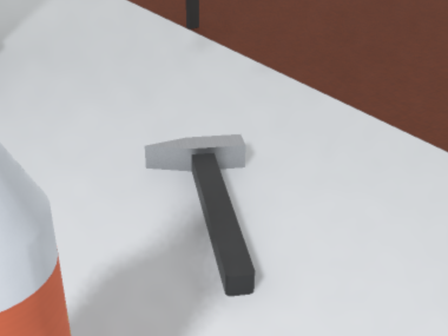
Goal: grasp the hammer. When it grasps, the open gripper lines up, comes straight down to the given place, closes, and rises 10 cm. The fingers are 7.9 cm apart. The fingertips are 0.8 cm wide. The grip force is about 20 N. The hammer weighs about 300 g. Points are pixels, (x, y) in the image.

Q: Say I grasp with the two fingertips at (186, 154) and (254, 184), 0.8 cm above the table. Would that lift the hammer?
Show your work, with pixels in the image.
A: Way in: a finger hits the hammer at (189, 139).
Answer: No
